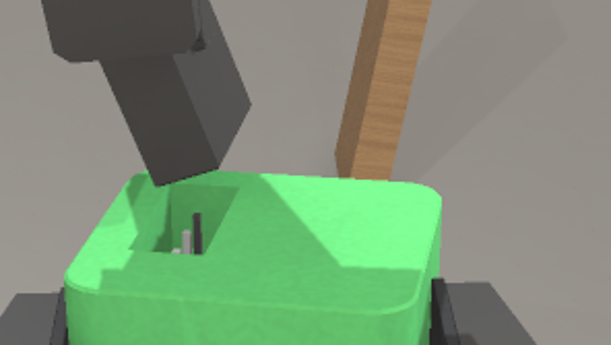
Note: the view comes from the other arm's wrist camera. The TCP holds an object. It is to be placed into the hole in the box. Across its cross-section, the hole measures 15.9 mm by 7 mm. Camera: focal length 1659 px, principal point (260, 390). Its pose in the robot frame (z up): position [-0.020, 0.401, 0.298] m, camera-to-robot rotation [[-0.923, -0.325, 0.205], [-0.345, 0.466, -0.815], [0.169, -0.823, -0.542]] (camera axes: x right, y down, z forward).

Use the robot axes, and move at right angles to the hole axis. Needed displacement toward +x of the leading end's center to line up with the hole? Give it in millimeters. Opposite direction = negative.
-1
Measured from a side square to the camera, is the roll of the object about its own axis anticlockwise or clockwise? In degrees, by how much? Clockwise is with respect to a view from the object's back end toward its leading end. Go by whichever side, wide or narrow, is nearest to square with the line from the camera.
clockwise, 21 degrees
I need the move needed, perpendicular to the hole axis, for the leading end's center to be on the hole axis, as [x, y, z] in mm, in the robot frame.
[-1.5, 9.1, 0.3]
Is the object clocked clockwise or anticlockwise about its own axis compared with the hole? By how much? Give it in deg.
0 degrees
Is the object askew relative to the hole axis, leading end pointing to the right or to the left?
right
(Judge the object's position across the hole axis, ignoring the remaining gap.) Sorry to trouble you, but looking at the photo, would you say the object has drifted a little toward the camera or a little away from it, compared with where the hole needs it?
away
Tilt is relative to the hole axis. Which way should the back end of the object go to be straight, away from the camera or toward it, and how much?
Toward the camera, 3 degrees.
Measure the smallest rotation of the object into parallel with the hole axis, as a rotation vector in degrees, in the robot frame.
[5, -20, -1]
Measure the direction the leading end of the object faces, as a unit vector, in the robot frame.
[-0.52, -0.09, -0.85]
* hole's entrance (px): (186, 217)
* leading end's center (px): (206, 146)
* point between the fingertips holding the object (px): (144, 17)
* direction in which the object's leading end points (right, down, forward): [0.37, 0.83, 0.42]
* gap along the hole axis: 3 mm
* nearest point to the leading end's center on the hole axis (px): (184, 182)
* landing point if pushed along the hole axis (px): (207, 180)
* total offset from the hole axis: 9 mm
